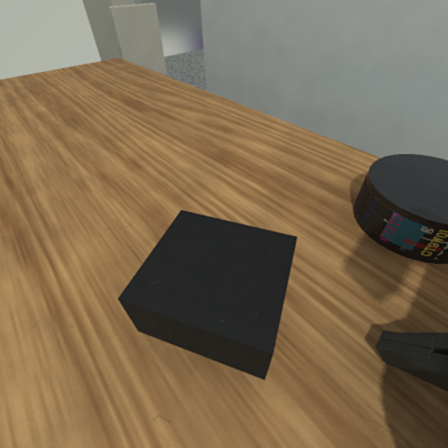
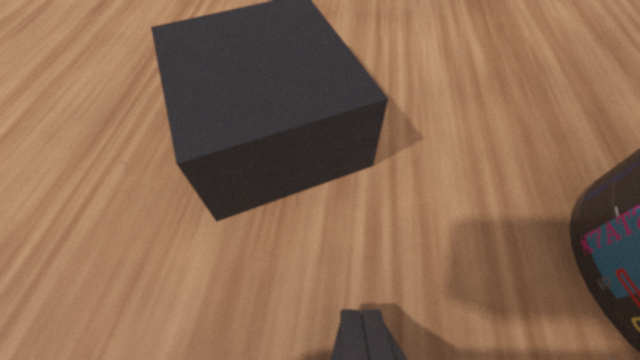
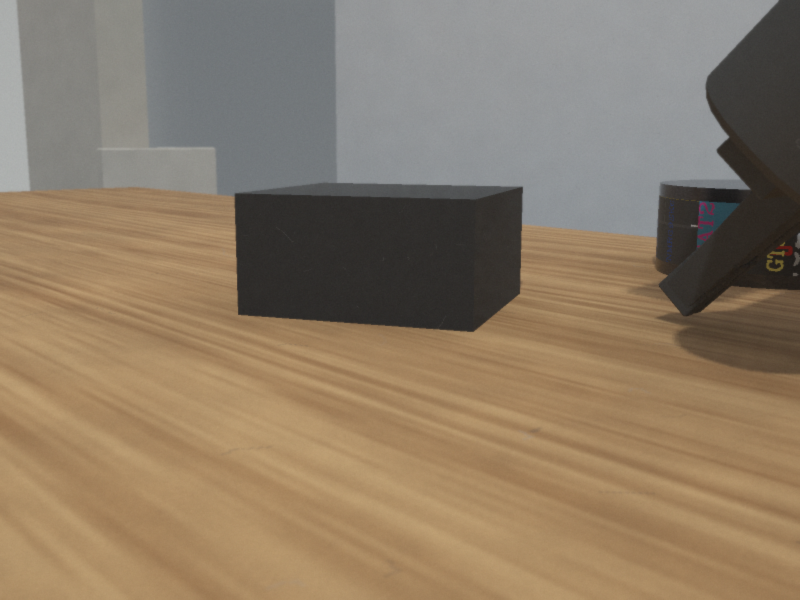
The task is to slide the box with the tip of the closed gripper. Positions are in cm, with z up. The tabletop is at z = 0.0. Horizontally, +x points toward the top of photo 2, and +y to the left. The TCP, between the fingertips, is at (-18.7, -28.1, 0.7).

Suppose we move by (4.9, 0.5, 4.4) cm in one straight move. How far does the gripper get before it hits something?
All the way

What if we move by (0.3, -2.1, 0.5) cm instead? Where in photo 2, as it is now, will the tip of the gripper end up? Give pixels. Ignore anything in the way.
(437, 314)
